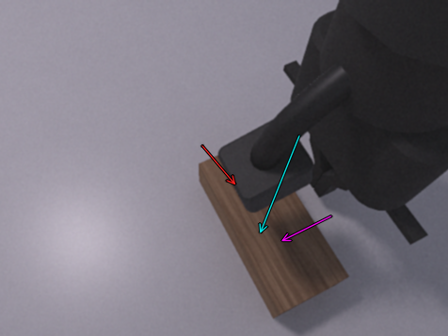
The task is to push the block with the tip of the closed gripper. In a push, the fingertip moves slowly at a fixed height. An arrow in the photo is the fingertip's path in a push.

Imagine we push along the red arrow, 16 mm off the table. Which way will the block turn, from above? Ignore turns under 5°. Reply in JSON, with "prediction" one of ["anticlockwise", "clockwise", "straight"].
{"prediction": "straight"}
